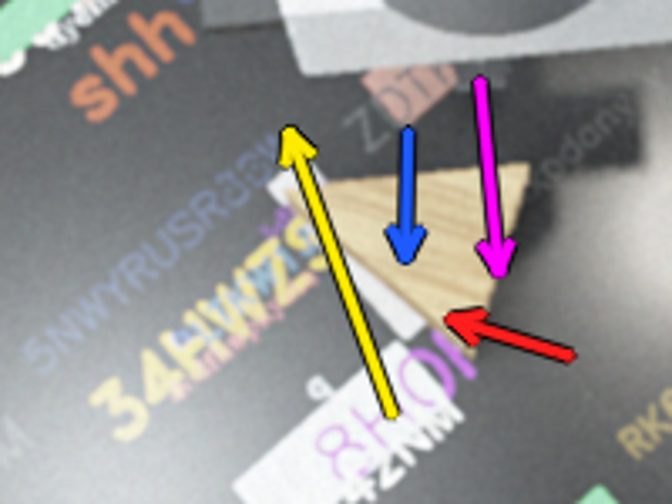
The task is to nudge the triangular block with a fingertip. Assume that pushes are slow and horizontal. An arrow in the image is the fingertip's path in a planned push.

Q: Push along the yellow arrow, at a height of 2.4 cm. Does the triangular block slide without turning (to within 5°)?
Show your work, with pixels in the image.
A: The push goes from (392, 413) to (289, 132).
In the image, it goes mostly up.
The center of mass is at (427, 243). Projected to the push's height, it's at (426, 237).
The push's line passes left of the center of mass.
Pushing up, left of the center of mass, turns it clockwise.
Answer: No
